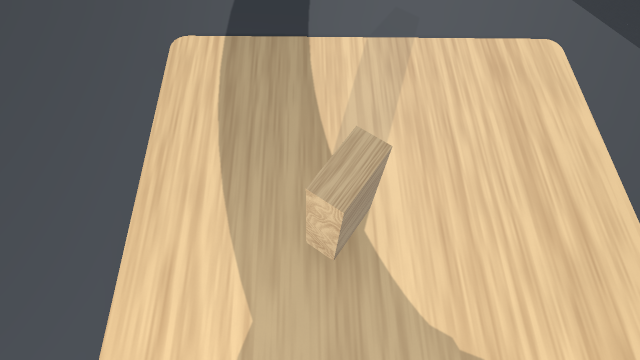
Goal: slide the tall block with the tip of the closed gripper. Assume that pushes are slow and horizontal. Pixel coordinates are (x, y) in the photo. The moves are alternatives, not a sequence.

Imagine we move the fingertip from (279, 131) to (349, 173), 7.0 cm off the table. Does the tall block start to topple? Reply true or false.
true

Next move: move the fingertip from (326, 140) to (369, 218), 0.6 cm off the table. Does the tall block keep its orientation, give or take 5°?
No.

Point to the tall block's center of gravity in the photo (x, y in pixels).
(343, 200)

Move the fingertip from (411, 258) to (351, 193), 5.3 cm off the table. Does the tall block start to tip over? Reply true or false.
true

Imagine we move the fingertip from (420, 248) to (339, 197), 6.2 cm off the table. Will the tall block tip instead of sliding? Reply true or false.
true
